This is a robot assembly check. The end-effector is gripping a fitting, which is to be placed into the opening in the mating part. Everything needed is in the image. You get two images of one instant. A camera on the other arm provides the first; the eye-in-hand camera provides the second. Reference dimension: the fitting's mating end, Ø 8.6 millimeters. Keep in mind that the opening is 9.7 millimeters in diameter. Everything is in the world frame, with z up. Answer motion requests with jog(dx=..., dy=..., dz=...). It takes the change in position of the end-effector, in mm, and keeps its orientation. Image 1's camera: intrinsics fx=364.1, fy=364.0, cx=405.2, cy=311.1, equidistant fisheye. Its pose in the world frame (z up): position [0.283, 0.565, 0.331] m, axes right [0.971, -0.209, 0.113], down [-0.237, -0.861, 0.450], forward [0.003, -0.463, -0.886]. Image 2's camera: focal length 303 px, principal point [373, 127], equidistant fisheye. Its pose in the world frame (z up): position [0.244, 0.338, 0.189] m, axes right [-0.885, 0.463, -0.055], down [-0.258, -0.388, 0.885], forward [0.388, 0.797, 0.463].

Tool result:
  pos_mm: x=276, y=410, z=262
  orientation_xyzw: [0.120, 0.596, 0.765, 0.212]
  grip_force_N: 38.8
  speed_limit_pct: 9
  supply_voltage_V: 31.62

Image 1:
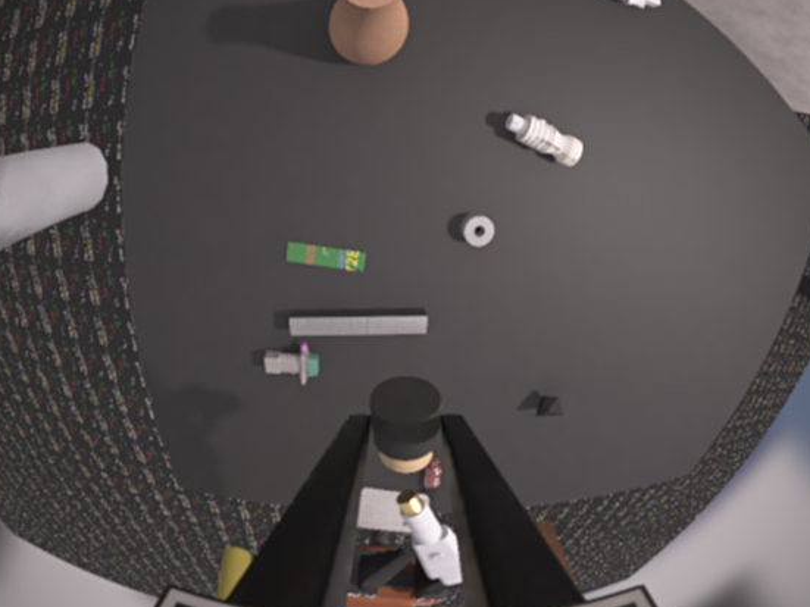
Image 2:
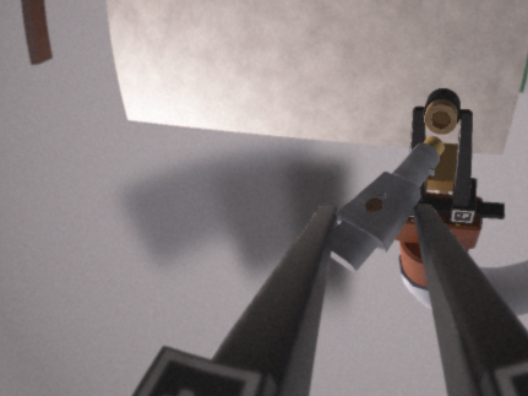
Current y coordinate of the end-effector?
410 mm
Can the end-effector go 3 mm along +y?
jog(dx=0, dy=3, dz=0)
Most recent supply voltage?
31.62 V
